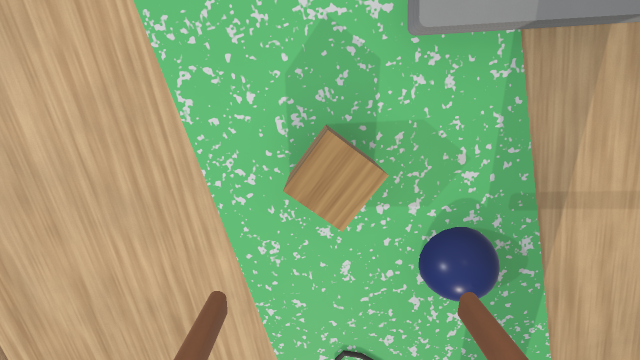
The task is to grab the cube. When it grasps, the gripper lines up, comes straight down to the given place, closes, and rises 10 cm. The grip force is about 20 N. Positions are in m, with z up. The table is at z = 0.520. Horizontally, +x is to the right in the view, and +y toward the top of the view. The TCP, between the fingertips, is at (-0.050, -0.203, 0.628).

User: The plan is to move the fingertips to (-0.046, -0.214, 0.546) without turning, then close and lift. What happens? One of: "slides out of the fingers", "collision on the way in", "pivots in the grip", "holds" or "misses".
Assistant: misses

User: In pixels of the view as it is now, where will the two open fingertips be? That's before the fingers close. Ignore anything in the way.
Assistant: (274, 231) and (403, 232)

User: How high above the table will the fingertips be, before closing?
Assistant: 0.026 m

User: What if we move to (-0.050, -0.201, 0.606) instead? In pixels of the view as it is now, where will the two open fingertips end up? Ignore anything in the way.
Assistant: (242, 264) and (435, 265)
